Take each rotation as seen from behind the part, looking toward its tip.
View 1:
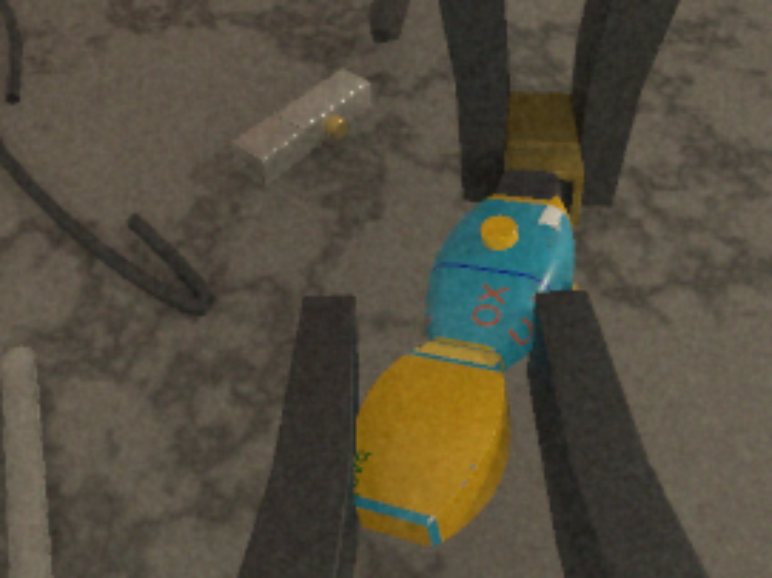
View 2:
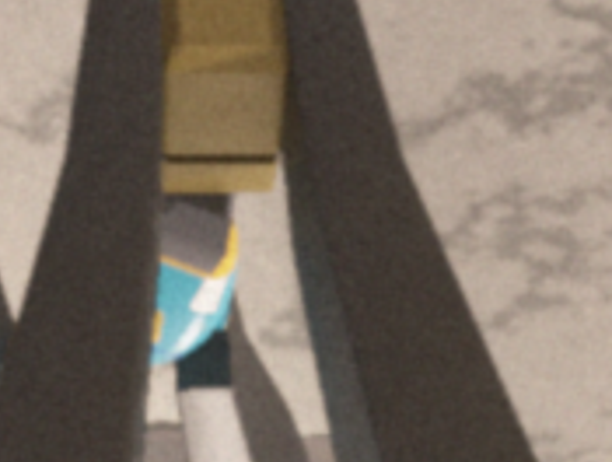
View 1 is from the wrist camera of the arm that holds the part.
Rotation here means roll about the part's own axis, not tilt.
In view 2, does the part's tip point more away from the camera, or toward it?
toward
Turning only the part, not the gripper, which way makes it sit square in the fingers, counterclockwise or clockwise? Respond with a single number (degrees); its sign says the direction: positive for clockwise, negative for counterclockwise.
11.5
